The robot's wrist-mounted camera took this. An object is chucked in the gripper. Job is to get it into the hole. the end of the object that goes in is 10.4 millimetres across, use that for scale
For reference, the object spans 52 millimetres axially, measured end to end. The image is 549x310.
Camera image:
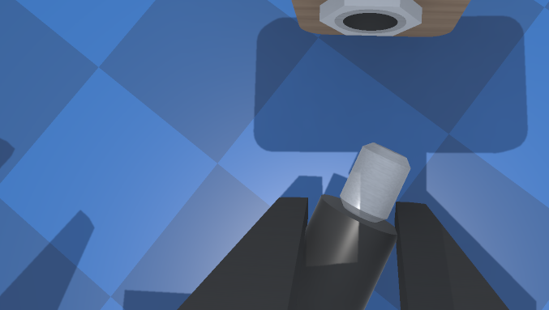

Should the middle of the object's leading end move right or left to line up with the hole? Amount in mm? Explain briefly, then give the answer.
Tip at [389, 150], hole at [370, 22]
Gap along the axis ≈ 25.3 mm
Pushed straight in, it lands at [392, 27]
Its miss has a component of 22.7 px right
Scale that way ≈ 4.95 px/mm
Offset = 22.7 / 4.95 = 4.6 mm
Final answer: left, 4.6 mm

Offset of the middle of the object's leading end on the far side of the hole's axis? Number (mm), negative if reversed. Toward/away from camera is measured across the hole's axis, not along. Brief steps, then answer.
Tip at [389, 150], hole at [370, 22]
Gap along the axis ≈ 25.3 mm
Pushed straight in, it lands at [392, 27]
Its miss has a component of 5.5 px away from the camera
Scale that way ≈ 1.6 px/mm
Offset = 5.5 / 1.6 = 3.4 mm
Final answer: 3.4

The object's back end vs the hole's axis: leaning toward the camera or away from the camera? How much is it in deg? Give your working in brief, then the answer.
If it were straight, the object would be seen about 85° from end-on
It's seen about 92° from end-on
Its back end leans 92 - 85 = 7° away from the camera, so its tip points toward the camera
Final answer: away, 7°

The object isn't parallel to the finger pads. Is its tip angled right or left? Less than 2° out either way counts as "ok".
right

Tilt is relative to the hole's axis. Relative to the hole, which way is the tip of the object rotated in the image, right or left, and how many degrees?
Right, 23 degrees

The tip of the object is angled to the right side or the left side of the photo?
It is angled to the right side.
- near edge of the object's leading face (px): [389, 150]
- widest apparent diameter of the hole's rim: 55 px
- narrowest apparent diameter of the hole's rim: 18 px
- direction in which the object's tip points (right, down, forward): [0.42, -0.91, -0.02]
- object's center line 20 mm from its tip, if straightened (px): [387, 253]
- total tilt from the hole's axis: 24°
